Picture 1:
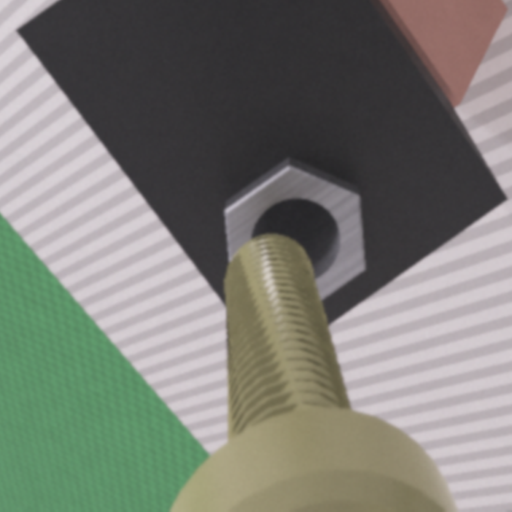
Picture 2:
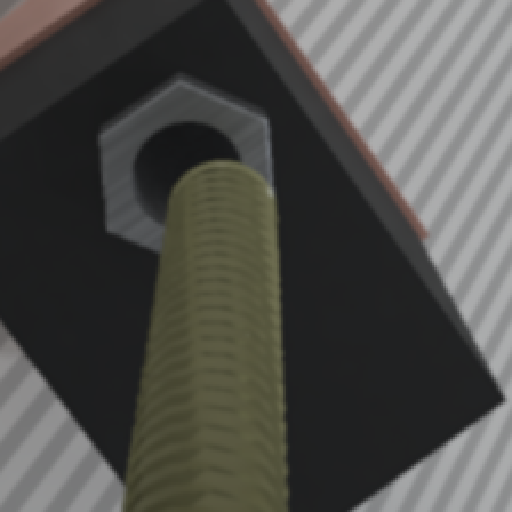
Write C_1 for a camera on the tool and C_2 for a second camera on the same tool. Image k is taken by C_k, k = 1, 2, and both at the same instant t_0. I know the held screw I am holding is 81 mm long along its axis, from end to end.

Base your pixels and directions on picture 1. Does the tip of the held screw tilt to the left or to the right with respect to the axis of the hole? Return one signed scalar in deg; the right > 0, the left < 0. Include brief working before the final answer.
Tip at (269, 276)
50 mm back along its center line: (293, 444)
If it were straight, that would be at (258, 496)
The difference has a component of 34.3 px to the right
At about 8.34 px/mm, that's 34.3 / 8.34 = 4.1 mm
Its rear end leans asin(4.1 / 50) = 5° that way, so its tip points to the left
So: -5
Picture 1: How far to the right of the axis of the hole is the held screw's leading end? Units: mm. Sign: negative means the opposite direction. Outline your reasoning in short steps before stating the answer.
Tip at (269, 276), hole at (295, 241)
Gap along the axis ≈ 12.5 mm
Pushed straight in, it lands at (270, 242)
Its miss has a component of 25.0 px to the left
Scale that way ≈ 5.15 px/mm
Offset = 25.0 / 5.15 = 4.9 mm
So: -4.9
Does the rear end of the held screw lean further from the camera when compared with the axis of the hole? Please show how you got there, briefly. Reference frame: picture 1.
If it were straight, the held screw would be seen about 29° from end-on
It's seen about 22° from end-on
Its rear end leans 29 - 22 = 7° nearer to the camera, so its tip points further from the camera
So: No
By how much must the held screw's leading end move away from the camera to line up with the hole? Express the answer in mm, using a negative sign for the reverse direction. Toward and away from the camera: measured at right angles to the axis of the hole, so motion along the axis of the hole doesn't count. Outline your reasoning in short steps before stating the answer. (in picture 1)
Picture 1: tip at (269, 276), hole at (295, 241)
Picture 2: tip at (223, 208), hole at (187, 176)
Let g be the gap along the axis, d the offset away from picture 1's camera, and s the offset to the right in picture 1
s ≈ -4.9 mm
In picture 1 it looks 5.7 mm out along the axis: 0.45 g + 0.89 d + 0.03 s = 5.7
In picture 2 it looks 4.8 mm out along the axis: 0.37 g - 0.93 d - 0.06 s = 4.8
Solving: g = 12.6 mm, d = 0.2 mm
So: -0.2
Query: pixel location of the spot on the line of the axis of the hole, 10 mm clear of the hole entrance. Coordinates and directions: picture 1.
(296, 267)
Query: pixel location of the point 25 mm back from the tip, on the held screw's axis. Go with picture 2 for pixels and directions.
(216, 319)
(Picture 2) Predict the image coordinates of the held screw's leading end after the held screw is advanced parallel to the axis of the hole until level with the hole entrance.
(218, 174)
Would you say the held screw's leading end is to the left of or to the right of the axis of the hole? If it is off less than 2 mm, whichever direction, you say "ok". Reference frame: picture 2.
Right
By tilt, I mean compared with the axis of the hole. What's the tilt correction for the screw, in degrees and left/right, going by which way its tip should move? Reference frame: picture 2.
5° left
